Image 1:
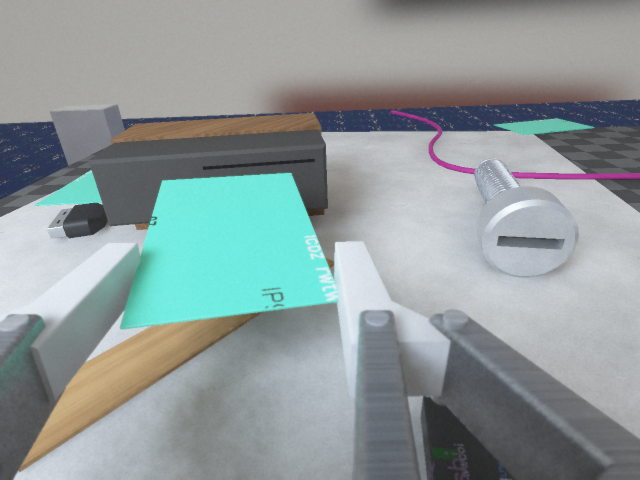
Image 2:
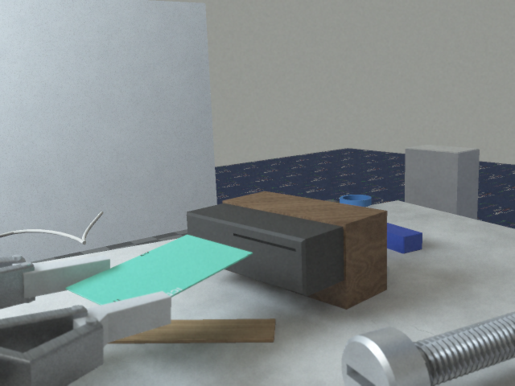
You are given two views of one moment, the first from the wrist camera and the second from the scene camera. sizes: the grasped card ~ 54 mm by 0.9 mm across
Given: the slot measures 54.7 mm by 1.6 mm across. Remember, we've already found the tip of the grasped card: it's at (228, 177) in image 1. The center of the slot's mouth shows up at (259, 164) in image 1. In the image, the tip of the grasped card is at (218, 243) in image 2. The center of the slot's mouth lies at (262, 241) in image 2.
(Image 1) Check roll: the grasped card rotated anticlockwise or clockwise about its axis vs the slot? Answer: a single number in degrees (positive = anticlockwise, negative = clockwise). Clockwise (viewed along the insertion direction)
-3.1
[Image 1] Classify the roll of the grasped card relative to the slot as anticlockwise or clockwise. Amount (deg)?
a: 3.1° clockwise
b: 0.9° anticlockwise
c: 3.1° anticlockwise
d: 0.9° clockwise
a
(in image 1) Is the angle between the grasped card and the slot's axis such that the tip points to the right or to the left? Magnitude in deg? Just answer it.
left, 7.3°
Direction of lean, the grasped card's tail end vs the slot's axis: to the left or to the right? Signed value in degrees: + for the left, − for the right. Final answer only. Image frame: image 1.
-7.3
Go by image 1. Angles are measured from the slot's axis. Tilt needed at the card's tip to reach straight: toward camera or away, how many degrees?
Away, 3.3°
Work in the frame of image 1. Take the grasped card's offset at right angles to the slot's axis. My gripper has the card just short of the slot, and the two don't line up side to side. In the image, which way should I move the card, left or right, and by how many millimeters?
Right, 12.4 mm
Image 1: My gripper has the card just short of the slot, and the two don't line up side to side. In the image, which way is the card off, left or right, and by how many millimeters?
Left, 12.4 mm
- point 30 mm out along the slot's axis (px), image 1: (257, 184)
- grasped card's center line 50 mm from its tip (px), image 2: (153, 275)
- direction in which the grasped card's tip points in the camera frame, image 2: [0.64, -0.27, 0.72]
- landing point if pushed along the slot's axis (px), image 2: (249, 234)
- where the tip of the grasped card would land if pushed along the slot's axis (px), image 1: (233, 161)
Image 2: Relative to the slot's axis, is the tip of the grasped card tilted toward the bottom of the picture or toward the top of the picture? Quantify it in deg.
up, 7.2°
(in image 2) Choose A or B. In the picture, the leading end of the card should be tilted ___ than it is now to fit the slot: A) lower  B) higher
A
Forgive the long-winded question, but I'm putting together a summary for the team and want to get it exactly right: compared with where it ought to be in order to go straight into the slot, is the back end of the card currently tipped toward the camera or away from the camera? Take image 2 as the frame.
Toward
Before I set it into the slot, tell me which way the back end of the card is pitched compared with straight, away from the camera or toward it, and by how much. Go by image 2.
Toward the camera by 3.6°
